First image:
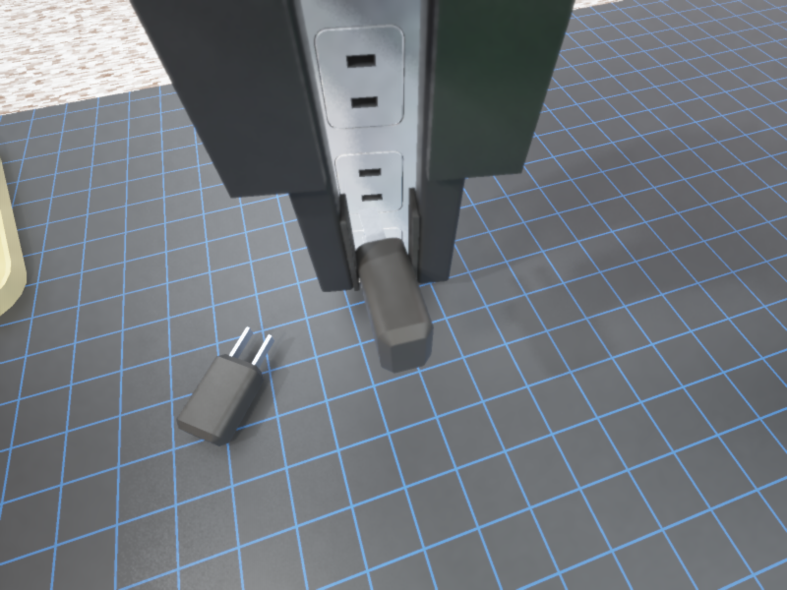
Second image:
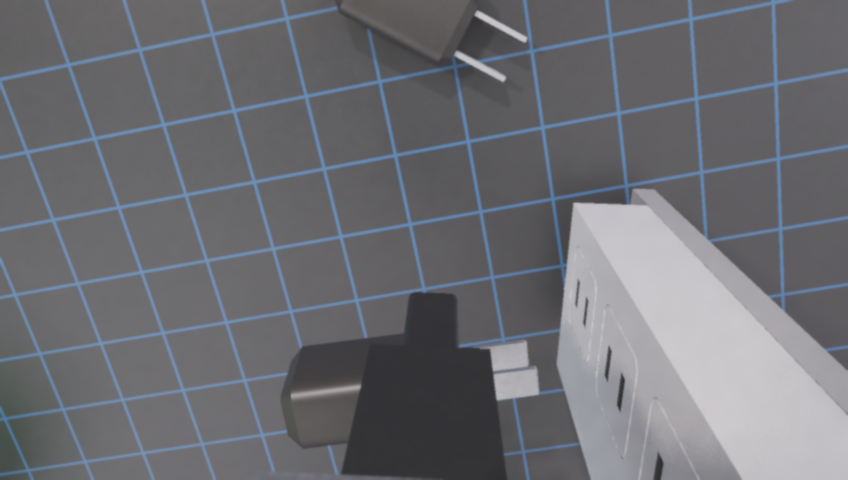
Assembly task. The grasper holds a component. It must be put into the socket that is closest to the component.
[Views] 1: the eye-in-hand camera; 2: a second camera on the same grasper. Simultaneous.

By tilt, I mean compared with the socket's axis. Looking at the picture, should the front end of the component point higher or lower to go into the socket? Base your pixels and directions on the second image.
lower

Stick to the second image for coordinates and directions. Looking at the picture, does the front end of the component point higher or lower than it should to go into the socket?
higher

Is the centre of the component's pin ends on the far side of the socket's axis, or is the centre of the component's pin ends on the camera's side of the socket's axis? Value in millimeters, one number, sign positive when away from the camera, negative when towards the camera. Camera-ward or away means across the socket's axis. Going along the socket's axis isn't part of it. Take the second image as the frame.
-1

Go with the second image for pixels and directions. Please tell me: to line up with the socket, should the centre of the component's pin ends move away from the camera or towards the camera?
away

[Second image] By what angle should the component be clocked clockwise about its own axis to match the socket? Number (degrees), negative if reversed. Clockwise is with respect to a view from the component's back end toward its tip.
1
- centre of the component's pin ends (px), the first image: (368, 222)
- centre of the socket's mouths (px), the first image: (371, 185)
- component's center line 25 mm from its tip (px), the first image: (384, 275)
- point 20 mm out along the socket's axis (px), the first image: (374, 225)
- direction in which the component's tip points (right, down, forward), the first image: [-0.24, -0.79, 0.56]
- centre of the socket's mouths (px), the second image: (614, 377)
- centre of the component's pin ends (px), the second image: (532, 365)
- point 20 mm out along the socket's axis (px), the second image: (525, 373)
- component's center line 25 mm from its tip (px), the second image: (422, 380)
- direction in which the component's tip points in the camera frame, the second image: [0.99, -0.13, -0.01]
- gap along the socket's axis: 19 mm
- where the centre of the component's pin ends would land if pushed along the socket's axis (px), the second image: (615, 369)
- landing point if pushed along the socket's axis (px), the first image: (365, 186)
